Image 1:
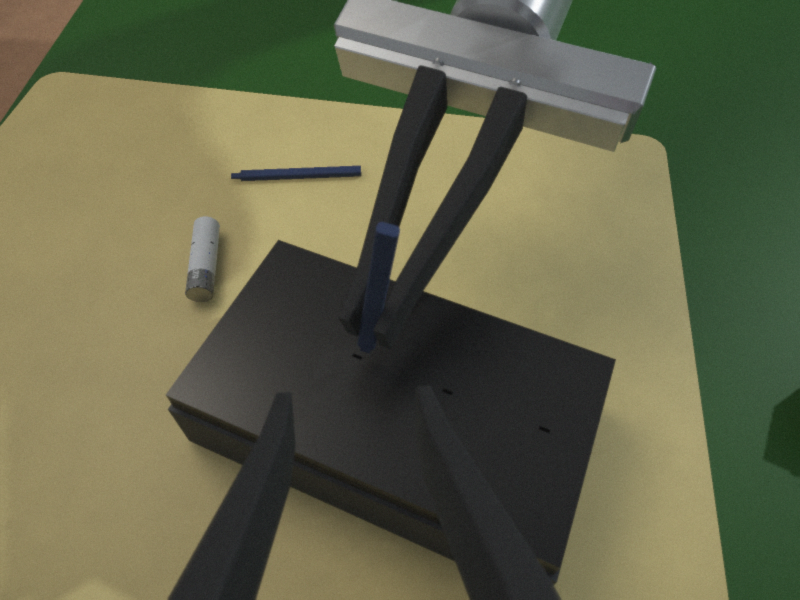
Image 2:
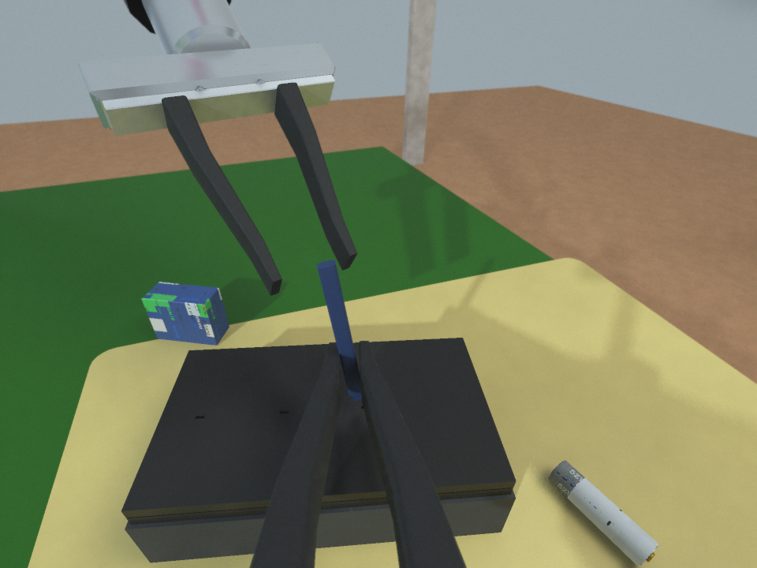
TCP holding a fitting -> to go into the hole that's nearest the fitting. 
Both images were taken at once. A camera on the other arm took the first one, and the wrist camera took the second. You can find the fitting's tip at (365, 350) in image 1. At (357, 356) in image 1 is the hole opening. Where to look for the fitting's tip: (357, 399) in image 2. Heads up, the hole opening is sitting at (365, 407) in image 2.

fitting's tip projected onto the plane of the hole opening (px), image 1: (365, 359)
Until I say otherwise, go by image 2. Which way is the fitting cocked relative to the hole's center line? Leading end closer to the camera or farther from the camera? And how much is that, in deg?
0°
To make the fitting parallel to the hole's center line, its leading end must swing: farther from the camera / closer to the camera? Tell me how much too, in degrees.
0°
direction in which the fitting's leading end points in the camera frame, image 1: [-0.13, 0.53, 0.84]
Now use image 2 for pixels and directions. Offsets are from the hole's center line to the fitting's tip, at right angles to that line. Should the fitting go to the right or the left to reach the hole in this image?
The right
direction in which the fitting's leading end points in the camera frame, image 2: [0.12, 0.81, 0.58]
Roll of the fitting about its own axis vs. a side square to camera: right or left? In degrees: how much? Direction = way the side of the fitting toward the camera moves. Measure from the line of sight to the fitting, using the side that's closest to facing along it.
Can't tell exactly from this view: somewhere between 20° left and 16° right. I'd look again from closer, or from another side.
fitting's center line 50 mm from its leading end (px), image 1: (377, 285)
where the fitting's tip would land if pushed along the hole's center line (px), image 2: (357, 408)
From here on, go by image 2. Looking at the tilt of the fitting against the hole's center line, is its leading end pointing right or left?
right
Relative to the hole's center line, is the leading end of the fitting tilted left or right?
right
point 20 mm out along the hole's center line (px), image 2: (365, 380)
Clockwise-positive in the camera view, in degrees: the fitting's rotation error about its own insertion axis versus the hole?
-10°
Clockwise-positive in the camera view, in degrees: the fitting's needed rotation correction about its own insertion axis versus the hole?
10°
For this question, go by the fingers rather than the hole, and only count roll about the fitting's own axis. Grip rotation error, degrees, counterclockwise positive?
+10°
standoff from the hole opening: 6.9 mm
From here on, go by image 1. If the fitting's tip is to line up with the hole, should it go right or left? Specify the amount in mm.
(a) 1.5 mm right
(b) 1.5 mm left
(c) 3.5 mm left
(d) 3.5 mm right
c
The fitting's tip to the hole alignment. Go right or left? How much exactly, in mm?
left, 3.5 mm
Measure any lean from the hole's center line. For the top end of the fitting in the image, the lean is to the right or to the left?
right
